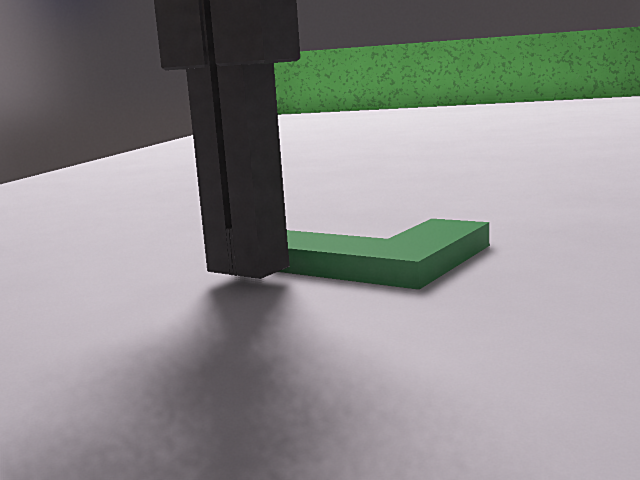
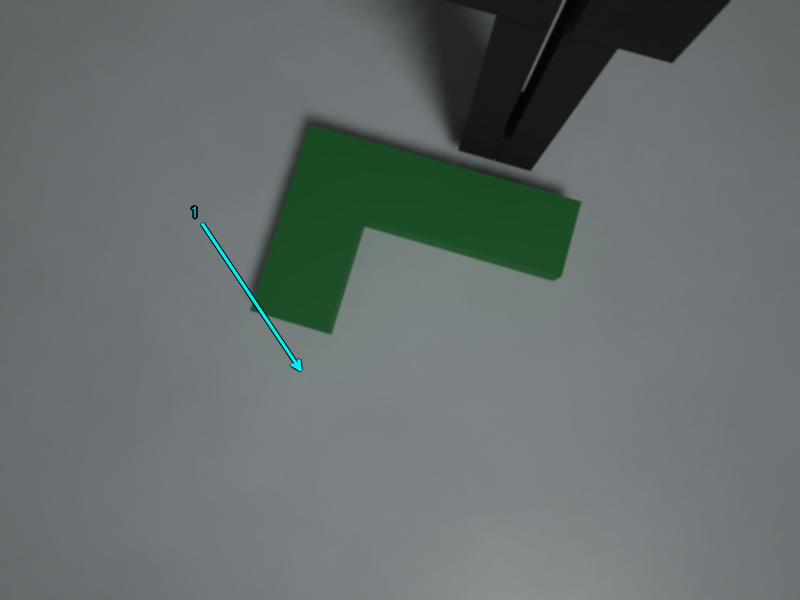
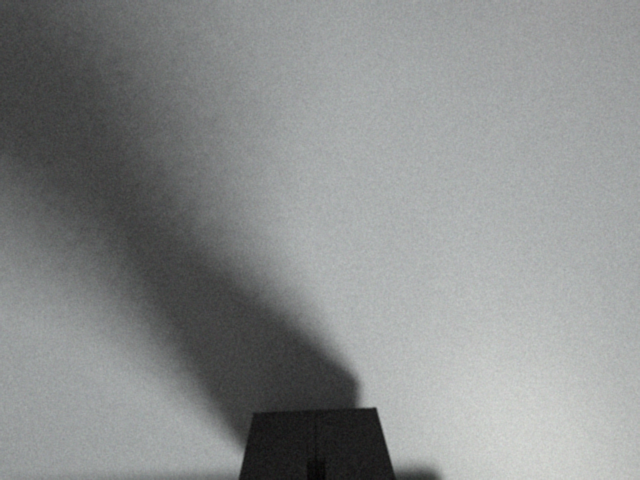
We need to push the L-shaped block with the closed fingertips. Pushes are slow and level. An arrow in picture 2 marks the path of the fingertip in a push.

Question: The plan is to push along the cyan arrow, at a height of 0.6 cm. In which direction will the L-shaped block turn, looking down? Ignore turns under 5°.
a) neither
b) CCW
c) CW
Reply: b
